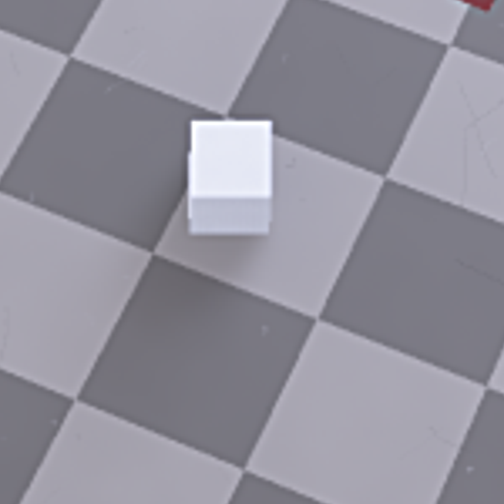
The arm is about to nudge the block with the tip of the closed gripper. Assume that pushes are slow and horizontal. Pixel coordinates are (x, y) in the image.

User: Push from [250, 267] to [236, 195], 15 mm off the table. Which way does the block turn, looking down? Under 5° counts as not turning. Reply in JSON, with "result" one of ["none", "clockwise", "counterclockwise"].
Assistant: {"result": "none"}
